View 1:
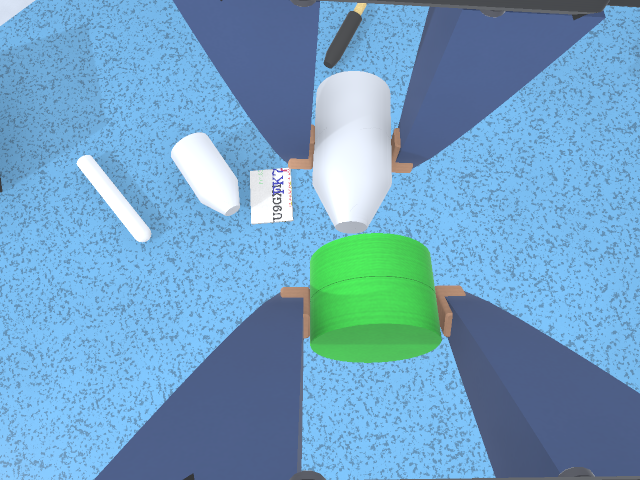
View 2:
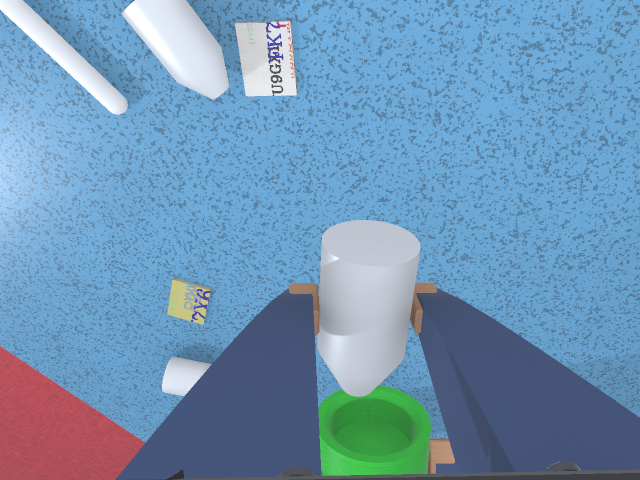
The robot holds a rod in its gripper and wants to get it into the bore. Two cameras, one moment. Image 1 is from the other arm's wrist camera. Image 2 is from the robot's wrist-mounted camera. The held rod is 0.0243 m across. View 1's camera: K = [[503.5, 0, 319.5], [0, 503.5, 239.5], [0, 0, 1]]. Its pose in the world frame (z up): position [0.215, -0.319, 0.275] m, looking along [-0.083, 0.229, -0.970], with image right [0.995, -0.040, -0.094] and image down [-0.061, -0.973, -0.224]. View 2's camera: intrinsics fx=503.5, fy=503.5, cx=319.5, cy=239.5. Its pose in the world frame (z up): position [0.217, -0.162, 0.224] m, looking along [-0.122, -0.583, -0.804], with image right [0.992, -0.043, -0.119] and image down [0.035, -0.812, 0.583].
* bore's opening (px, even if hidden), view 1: [369, 262]
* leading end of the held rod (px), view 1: [351, 227]
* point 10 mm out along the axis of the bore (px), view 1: [367, 232]
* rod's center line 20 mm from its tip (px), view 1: [352, 168]
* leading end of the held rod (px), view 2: [357, 384]
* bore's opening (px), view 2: [372, 419]
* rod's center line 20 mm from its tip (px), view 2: [362, 329]
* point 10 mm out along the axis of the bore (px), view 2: [373, 391]
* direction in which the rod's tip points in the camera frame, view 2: [-0.04, 0.88, 0.47]
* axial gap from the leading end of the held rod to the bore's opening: 11.9 mm
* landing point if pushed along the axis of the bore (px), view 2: [356, 418]
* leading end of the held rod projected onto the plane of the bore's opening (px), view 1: [353, 263]
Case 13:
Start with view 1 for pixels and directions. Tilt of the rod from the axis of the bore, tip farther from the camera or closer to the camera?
farther
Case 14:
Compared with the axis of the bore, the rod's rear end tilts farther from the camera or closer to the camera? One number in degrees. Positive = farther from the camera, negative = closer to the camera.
-7
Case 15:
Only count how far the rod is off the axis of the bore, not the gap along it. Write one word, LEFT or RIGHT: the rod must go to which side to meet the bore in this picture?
RIGHT
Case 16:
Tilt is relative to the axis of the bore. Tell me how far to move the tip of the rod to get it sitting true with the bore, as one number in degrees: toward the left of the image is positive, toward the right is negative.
-4°
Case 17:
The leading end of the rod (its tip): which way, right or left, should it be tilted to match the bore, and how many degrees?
Right, 4°
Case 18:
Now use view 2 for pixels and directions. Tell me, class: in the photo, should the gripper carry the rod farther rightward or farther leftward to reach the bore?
It should carry it farther rightward.
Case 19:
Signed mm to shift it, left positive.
-4.8 mm
